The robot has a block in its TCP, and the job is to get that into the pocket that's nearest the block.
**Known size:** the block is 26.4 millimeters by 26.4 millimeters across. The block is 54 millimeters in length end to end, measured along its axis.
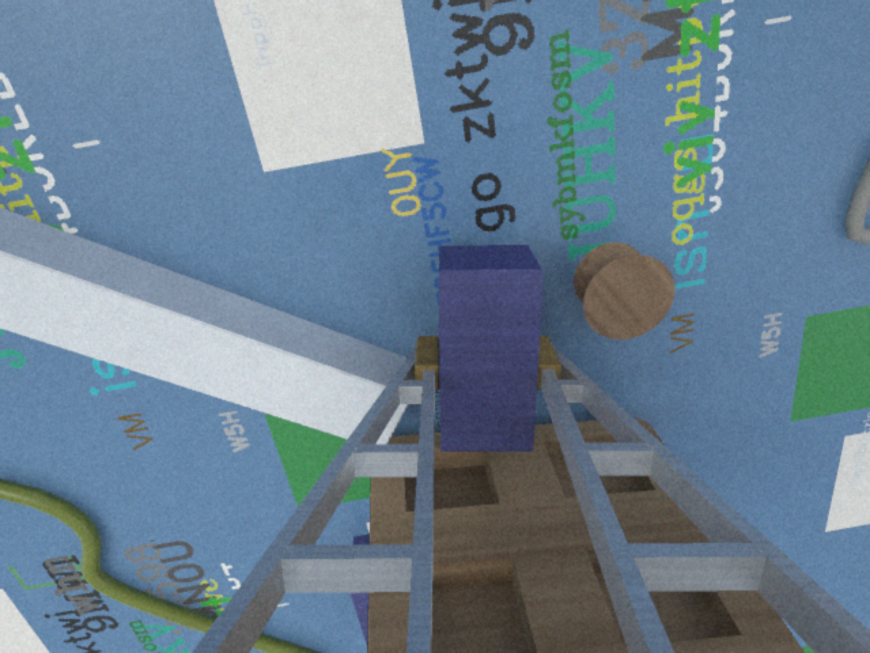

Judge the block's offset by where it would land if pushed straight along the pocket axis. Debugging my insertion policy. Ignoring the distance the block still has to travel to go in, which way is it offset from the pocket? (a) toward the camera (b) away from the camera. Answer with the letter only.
b

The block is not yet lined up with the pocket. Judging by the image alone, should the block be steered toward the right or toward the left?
Toward the left

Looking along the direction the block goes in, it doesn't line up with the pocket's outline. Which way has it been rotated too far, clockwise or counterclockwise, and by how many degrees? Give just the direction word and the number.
clockwise 5.0

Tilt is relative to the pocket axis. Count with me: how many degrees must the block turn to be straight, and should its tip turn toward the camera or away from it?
5.6 degrees, away from the camera.
